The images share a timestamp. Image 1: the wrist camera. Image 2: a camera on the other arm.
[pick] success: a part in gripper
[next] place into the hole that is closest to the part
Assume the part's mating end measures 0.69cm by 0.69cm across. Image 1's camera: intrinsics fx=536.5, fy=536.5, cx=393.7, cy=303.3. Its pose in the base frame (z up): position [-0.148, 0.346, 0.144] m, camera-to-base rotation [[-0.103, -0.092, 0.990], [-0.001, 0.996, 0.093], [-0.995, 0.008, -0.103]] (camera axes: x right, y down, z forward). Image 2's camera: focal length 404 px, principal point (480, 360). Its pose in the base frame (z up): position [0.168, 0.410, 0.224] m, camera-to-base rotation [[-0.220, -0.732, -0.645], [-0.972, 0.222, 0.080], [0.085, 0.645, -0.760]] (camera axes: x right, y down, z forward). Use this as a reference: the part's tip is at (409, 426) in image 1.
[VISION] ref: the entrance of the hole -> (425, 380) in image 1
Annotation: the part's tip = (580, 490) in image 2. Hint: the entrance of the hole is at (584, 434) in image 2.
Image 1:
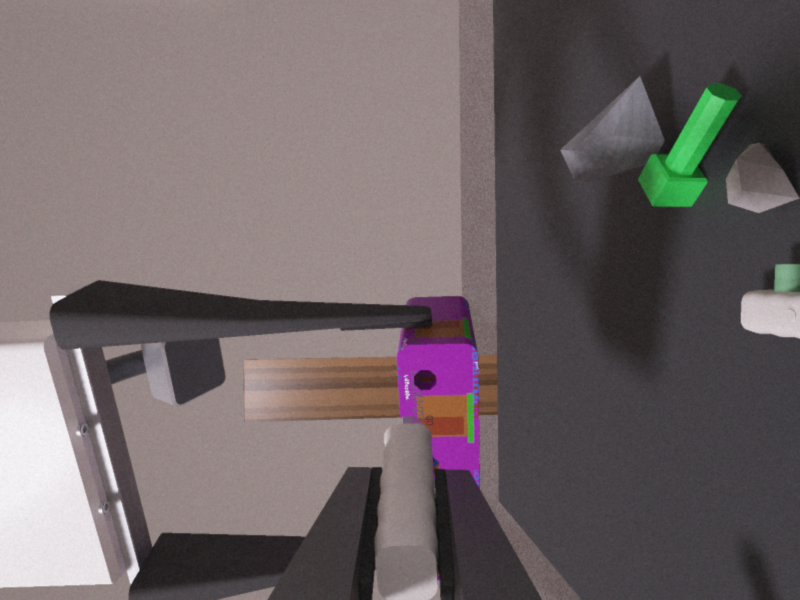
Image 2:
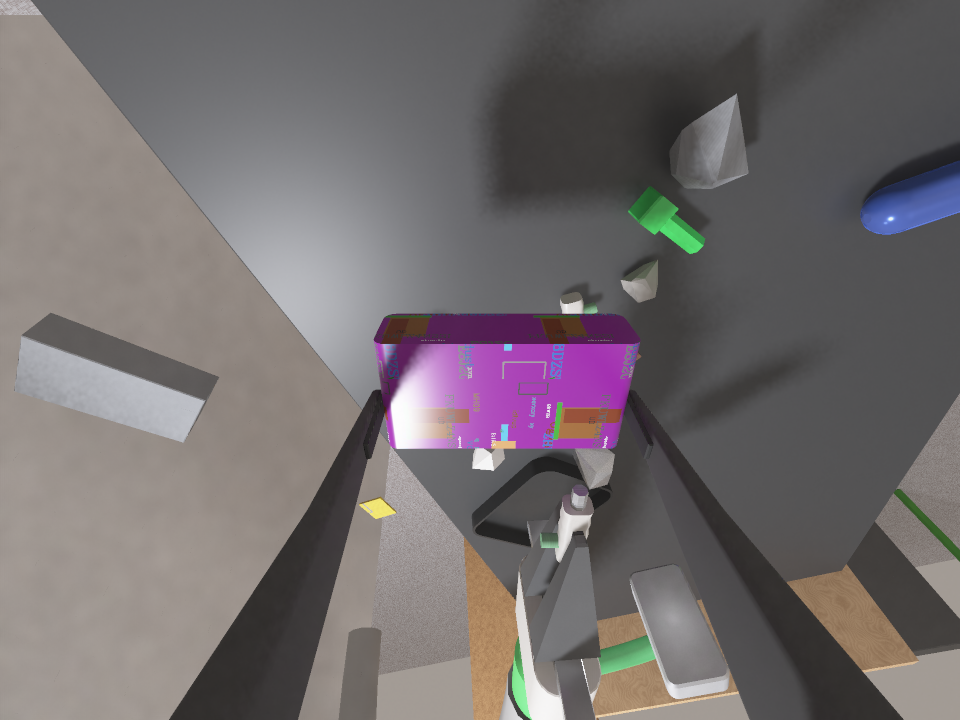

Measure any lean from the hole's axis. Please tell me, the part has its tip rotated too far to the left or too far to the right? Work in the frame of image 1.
Too far to the left.

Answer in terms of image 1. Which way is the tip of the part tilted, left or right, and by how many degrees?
Left, 2 degrees
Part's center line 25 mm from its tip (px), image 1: (408, 485)
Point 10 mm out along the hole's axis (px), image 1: (424, 394)
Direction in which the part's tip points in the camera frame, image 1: [0.03, -0.32, 0.95]
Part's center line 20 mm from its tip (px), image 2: (575, 517)
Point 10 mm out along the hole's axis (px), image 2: (581, 451)
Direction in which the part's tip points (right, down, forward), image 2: [0.00, -0.84, -0.54]
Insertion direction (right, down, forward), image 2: [0.00, -0.86, -0.51]
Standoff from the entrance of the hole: 30.1 mm
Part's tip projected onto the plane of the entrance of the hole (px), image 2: (589, 440)
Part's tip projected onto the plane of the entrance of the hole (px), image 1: (413, 377)
